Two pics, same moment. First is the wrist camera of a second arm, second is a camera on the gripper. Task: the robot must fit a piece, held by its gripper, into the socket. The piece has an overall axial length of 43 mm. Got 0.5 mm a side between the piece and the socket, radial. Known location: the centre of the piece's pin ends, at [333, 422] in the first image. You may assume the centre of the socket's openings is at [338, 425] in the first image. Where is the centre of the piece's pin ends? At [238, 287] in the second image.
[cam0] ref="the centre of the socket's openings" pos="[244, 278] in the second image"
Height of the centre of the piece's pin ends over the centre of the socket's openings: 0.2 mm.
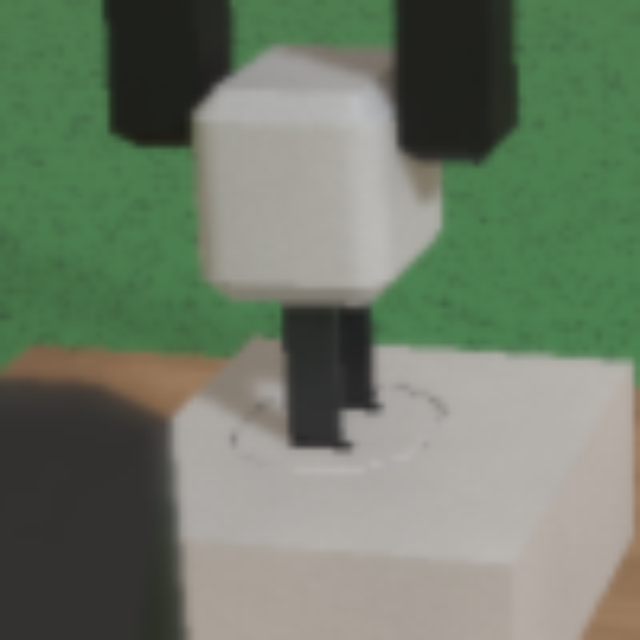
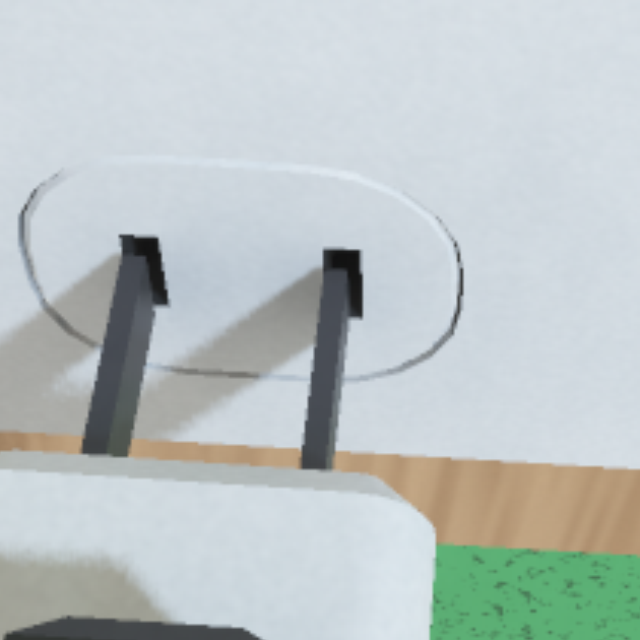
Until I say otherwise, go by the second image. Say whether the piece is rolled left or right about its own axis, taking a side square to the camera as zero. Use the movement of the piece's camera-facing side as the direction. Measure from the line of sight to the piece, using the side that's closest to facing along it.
left
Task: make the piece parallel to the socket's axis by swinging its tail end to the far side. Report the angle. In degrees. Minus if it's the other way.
-1
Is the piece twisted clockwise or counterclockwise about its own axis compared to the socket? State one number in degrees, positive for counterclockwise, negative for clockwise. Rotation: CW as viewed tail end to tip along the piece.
-1
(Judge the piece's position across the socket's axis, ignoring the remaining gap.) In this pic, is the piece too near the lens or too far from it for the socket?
Too far
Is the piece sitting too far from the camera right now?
Yes
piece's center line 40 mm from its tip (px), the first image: [316, 90]
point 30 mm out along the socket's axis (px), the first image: [331, 178]
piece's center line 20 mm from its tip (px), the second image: [195, 563]
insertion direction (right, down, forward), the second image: [0.03, -0.80, 0.59]
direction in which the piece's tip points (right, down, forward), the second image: [0.03, -0.81, 0.58]
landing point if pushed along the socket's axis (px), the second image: [239, 285]
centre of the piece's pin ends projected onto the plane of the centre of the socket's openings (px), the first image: [333, 423]
